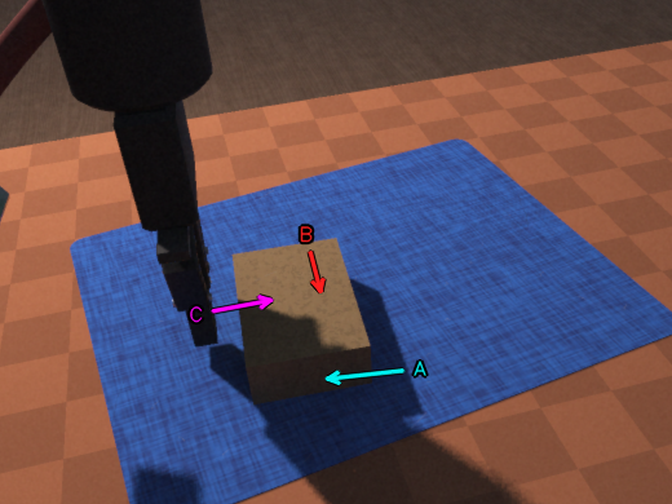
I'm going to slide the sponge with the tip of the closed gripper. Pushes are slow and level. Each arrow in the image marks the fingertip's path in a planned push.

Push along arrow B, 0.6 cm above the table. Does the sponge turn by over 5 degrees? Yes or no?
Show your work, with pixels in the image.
The push goes from (310, 252) to (320, 290).
In the image, it goes mostly down.
The center of mass is at (298, 314). Projected to the push's height, it's at (299, 324).
The push's line passes right of the center of mass.
Pushing down, right of the center of mass, turns it clockwise.
Answer: Yes
